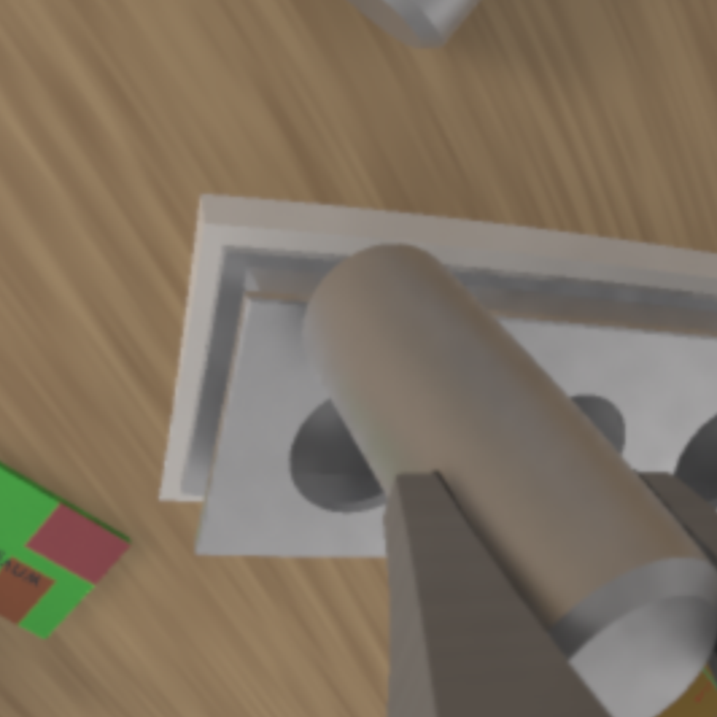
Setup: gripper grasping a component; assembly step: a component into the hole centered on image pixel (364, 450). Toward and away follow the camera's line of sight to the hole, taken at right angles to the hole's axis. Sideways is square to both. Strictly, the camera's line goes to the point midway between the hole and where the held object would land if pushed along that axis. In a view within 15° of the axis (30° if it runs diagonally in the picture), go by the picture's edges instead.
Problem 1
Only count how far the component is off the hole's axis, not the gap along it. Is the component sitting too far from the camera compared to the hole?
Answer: No
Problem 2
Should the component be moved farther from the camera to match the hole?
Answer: Yes
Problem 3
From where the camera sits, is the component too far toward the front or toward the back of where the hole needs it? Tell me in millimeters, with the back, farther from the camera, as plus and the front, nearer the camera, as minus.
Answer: -19.3 mm
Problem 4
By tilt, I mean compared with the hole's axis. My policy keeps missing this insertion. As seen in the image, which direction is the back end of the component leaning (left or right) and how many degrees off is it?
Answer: Right, 2 degrees
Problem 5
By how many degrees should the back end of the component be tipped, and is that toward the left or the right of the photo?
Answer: 2°, toward the left.
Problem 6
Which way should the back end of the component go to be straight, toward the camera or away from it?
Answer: Toward the camera, by 2°.
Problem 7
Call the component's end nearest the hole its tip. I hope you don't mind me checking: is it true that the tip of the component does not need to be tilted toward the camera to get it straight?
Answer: Yes
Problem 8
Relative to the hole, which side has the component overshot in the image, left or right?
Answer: Right
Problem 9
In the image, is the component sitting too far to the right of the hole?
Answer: Yes
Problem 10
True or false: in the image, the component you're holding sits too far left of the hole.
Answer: False
